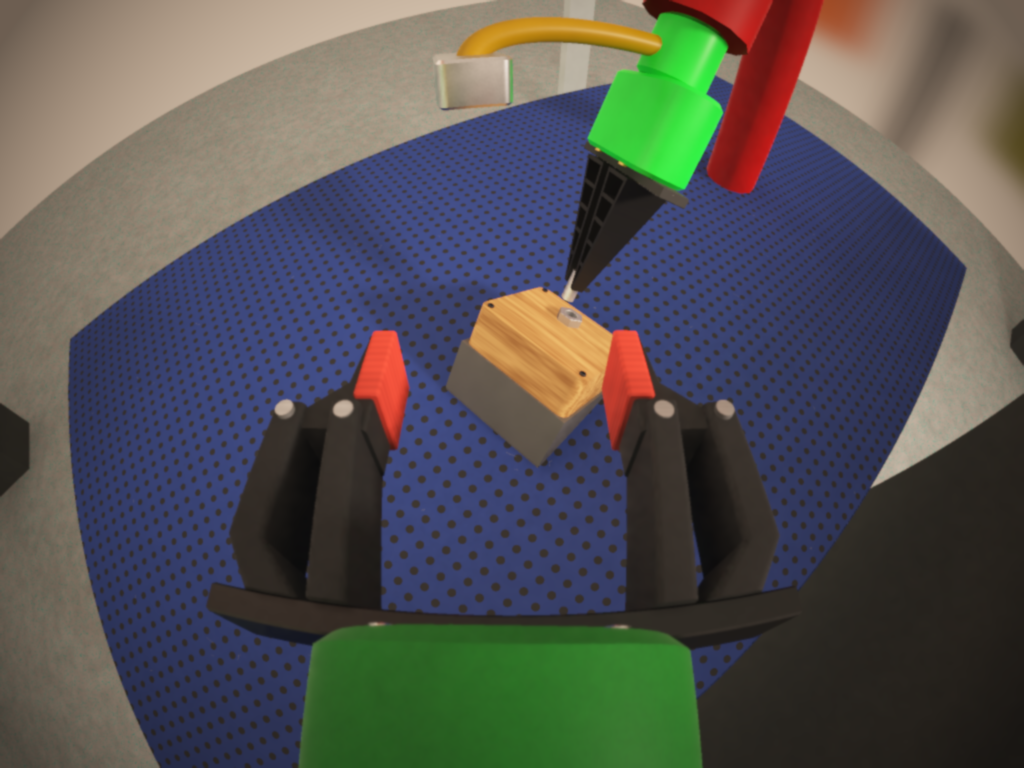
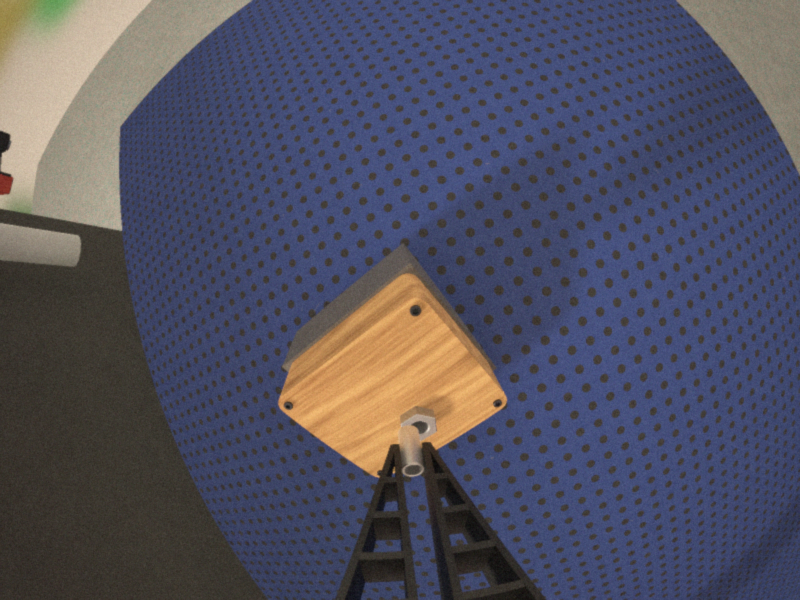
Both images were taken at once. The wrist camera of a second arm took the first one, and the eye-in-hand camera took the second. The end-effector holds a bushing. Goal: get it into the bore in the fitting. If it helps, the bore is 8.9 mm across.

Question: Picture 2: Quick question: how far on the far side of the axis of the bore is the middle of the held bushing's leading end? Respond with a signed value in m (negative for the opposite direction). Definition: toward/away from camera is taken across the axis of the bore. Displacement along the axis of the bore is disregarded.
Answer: -0.0130
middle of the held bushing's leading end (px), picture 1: (567,298)
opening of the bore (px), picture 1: (571,313)
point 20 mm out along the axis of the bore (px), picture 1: (583,289)
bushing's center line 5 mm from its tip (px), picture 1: (570,291)
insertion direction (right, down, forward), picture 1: [-0.34, 0.74, 0.58]
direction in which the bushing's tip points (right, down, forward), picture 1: [-0.34, 0.74, 0.58]
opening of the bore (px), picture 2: (419,428)
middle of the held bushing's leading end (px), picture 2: (408,432)
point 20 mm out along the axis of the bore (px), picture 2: (424,460)
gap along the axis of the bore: 0.0141 m
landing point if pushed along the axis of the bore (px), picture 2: (405,410)
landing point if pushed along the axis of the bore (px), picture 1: (558,315)
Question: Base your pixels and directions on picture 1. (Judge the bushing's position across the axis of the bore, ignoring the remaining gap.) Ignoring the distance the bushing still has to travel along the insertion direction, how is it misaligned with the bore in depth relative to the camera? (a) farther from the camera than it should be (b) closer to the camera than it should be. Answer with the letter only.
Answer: b
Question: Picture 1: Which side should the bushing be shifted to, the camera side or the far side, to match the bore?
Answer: The far side, 12.0 mm.
